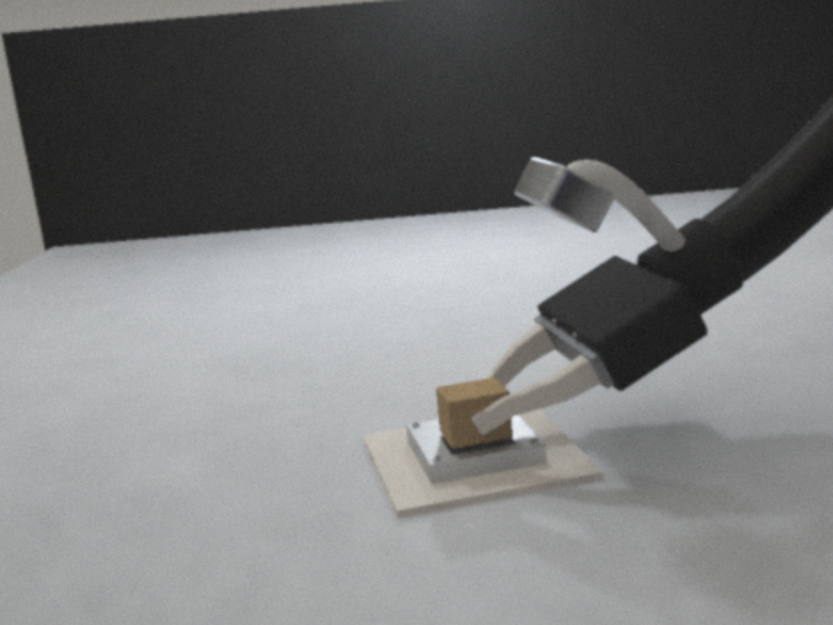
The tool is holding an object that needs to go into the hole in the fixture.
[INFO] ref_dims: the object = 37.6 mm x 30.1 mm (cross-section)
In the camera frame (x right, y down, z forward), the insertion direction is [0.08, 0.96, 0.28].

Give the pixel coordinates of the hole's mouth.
(477, 439)
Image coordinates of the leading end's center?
(476, 434)
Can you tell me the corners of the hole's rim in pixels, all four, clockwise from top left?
(439, 436), (501, 425), (517, 443), (451, 455)
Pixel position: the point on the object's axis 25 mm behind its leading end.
(472, 395)
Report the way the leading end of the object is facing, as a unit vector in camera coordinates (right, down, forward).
[0.08, 0.96, 0.28]
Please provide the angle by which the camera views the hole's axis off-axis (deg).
67.7°
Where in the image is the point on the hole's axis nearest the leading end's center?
(477, 436)
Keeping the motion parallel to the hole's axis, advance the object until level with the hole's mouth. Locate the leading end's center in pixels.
(476, 438)
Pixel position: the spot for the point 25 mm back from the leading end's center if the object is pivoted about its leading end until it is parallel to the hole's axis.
(472, 395)
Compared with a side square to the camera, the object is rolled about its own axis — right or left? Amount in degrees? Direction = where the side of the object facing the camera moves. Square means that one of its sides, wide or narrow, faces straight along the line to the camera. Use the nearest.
right, 14.2°
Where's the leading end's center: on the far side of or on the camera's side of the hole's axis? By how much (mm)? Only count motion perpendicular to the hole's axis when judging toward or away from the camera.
Unclear from this view: probably between 6 mm to the camera's side and 6 mm to the far side. I'd look again from closer, or from another side.
